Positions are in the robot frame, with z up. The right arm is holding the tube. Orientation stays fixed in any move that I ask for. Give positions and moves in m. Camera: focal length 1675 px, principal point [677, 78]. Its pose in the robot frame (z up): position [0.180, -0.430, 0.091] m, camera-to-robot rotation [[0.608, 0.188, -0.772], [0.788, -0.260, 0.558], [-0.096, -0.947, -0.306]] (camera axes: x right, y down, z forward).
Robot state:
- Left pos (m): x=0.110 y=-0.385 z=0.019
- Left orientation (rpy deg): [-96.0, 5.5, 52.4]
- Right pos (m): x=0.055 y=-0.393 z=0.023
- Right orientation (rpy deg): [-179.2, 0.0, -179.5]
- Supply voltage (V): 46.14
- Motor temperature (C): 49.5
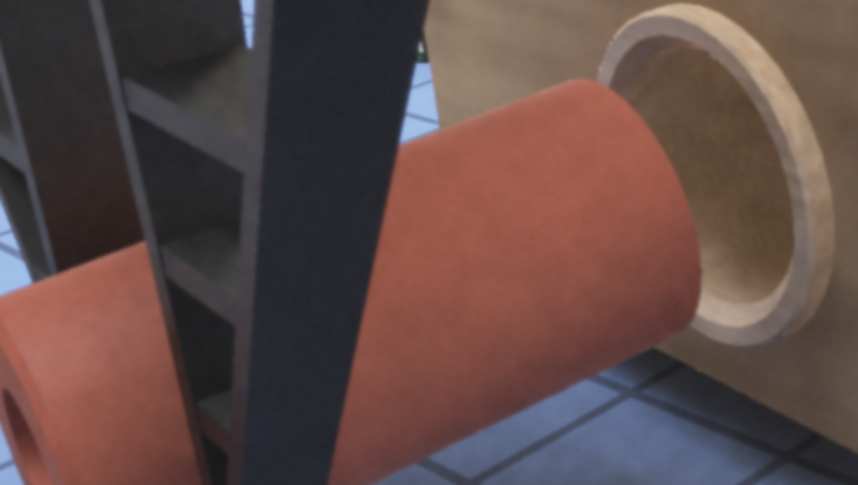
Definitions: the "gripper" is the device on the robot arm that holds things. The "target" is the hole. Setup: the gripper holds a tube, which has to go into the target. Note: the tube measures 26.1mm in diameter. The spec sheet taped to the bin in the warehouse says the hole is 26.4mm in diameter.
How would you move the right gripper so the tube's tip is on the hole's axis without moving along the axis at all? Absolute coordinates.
x=0.055 y=-0.393 z=0.023
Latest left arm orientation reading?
[-96.0, 5.5, 52.4]
